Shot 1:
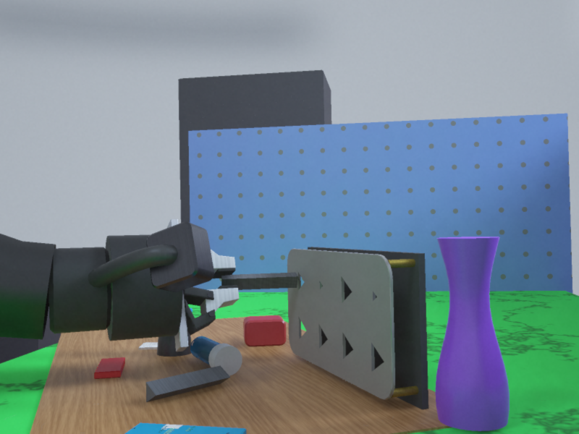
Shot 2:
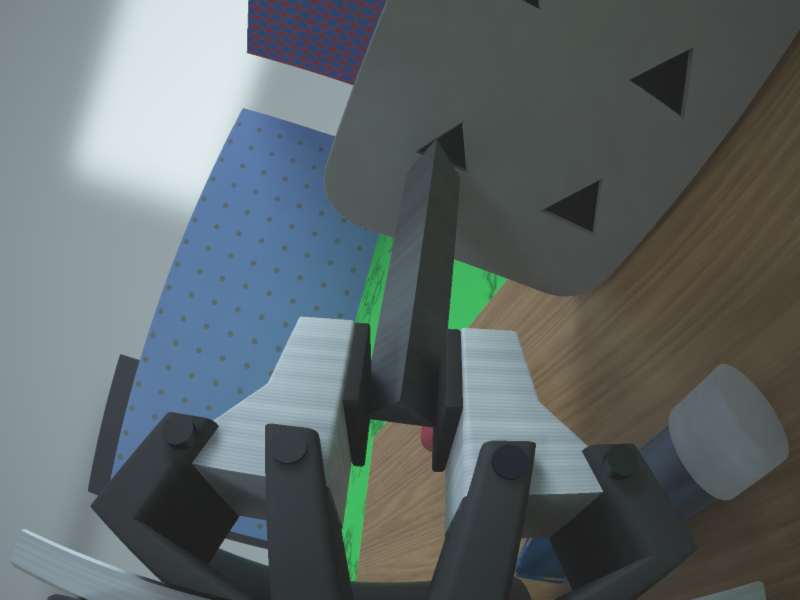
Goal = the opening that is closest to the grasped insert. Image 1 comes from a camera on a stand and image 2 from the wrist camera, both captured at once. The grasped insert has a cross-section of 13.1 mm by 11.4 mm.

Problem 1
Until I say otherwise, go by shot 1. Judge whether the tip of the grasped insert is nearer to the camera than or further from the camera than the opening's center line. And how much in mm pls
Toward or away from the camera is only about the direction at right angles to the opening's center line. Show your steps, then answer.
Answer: Shot 1: leading end at (296, 278), opening at (300, 281)
Shot 2: leading end at (434, 163), opening at (448, 150)
Let g be the gap along the axis, d the offset away from shot 1's camera, and s the offset downward in shot 1
s ≈ -2.2 mm
In shot 1 it looks 2.7 mm out along the axis: 0.93 g + 0.37 d = 2.7
In shot 2 it looks 3.0 mm out along the axis: 0.44 g + 0.83 d + 0.34 s = 3.0
Solving: g = 1.4 mm, d = 3.8 mm
Answer: Further, 3.8 mm

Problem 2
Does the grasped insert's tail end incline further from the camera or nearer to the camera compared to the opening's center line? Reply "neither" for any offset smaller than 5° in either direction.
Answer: Further

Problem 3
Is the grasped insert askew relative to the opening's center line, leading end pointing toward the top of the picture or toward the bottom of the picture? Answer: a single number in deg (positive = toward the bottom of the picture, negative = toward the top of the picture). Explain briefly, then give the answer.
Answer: Leading end at (296, 278)
50 mm back along its center line: (235, 281)
If it were straight, that would be at (238, 281)
The difference has a component of 1.0 px toward the top of the picture
At about 1.25 px/mm, that's 1.0 / 1.25 = 0.8 mm
Its tail end leans asin(0.8 / 50) = 1° that way, so its leading end points toward the bottom of the picture
Answer: 1

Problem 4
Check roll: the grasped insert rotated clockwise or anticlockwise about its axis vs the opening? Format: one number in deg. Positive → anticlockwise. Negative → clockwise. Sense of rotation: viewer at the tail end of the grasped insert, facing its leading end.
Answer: 19
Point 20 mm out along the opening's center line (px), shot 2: (451, 193)
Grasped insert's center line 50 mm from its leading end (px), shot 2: (408, 352)
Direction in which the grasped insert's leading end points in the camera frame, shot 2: [0.13, -0.84, 0.53]
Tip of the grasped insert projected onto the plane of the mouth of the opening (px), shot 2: (434, 161)
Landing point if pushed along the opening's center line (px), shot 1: (298, 278)

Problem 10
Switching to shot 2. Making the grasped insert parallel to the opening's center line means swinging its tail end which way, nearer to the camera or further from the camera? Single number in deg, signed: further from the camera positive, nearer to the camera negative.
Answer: -11

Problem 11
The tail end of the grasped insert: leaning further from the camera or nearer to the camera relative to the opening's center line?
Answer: Further
